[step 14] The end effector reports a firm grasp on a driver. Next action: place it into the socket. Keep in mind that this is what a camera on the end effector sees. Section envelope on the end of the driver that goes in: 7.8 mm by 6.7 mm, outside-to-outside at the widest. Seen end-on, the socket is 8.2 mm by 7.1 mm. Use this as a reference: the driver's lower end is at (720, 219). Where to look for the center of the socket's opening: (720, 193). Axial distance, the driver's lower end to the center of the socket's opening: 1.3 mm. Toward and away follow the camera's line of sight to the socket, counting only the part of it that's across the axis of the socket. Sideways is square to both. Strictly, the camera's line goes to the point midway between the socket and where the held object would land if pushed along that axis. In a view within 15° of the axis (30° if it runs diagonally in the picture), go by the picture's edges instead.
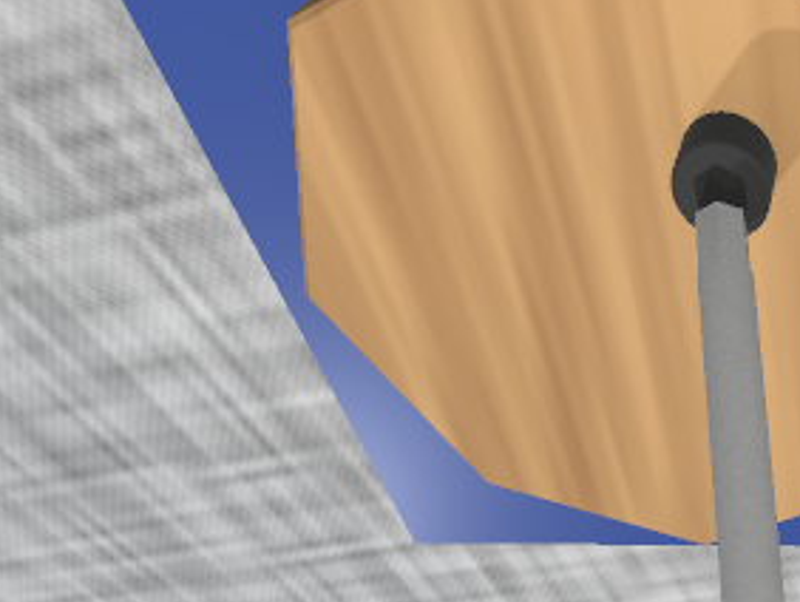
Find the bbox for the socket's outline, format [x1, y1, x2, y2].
[693, 165, 747, 220]
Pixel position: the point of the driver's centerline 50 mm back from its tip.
(747, 538)
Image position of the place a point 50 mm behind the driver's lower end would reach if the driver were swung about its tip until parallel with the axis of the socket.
(662, 445)
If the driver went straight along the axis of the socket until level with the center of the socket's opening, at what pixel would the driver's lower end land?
(721, 214)
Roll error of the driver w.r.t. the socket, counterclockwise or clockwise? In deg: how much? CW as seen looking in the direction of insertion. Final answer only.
Counterclockwise, 1 degree
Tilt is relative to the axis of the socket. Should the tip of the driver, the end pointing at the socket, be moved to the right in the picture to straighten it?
Yes
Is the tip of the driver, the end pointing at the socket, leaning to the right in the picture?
No
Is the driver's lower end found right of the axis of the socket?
Yes
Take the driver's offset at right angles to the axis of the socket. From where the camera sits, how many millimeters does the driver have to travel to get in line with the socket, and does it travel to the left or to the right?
0.9 mm, to the left
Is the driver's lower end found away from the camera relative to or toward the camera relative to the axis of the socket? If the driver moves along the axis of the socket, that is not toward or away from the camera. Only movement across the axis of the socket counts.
Away
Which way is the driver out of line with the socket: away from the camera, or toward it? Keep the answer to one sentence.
It is out of line away from the camera.
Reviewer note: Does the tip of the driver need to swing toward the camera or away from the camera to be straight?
The tip needs to swing 17° away from the camera.
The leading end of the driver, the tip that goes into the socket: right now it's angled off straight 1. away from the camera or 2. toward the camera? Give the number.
2
